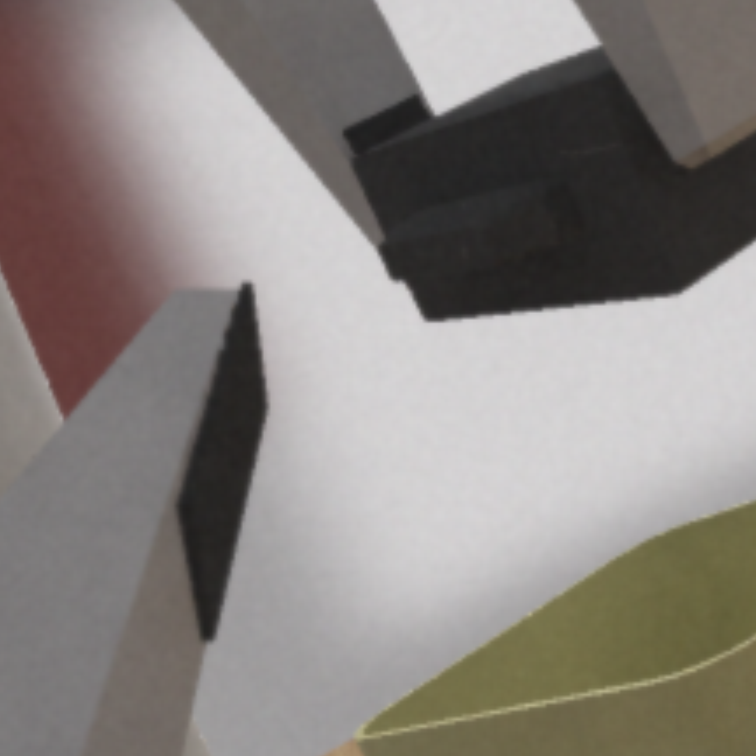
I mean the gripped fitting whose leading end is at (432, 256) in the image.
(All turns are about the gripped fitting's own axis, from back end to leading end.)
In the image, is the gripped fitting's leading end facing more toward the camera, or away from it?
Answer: Toward

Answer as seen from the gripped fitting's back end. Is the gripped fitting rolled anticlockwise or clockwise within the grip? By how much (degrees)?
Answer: 11° anticlockwise
